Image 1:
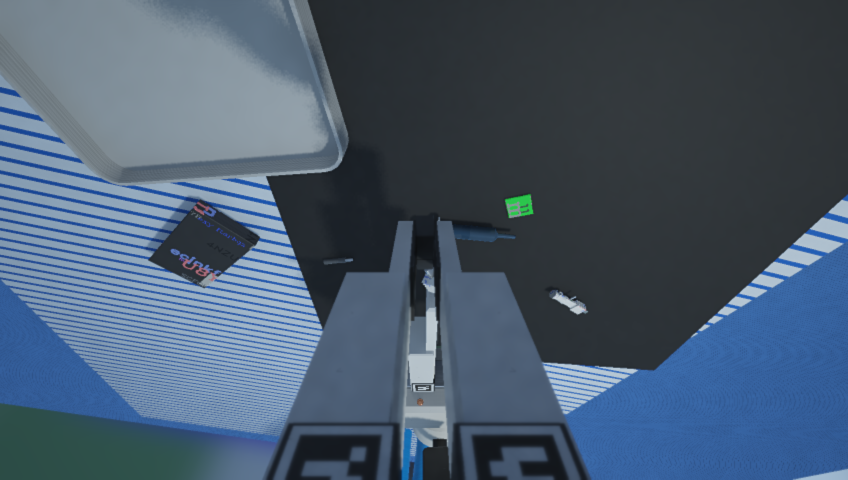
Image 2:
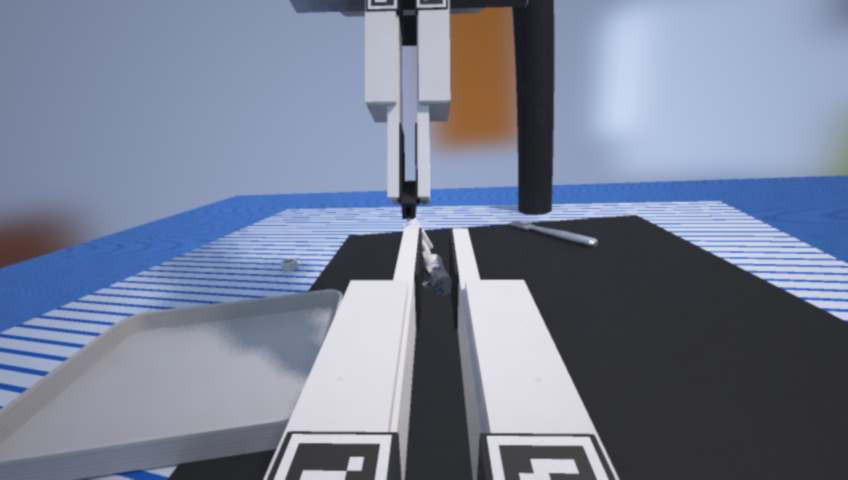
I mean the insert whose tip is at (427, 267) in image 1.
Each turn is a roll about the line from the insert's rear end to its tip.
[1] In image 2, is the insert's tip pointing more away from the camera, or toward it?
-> away

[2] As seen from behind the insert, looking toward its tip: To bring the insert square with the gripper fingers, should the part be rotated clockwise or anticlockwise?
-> clockwise

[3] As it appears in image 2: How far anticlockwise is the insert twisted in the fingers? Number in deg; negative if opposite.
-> 25

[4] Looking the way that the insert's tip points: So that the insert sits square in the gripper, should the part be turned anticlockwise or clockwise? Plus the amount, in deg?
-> clockwise, 25 deg

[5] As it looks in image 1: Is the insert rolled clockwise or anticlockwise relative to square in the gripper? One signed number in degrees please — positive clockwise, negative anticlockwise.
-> 25
